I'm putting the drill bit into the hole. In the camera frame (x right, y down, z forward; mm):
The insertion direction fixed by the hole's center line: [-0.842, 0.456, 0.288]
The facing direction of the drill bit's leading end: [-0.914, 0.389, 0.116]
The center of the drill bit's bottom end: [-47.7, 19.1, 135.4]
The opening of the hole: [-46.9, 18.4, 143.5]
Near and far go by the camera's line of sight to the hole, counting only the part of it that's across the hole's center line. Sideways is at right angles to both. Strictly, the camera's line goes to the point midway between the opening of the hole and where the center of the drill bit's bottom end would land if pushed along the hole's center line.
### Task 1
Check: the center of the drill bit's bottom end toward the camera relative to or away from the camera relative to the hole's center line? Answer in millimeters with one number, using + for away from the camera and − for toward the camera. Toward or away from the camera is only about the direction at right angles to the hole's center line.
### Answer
-8.0
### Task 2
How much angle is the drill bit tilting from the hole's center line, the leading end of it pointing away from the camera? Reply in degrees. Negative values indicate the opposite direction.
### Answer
-10
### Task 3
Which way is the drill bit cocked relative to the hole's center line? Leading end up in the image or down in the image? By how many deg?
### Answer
Up, 6 degrees
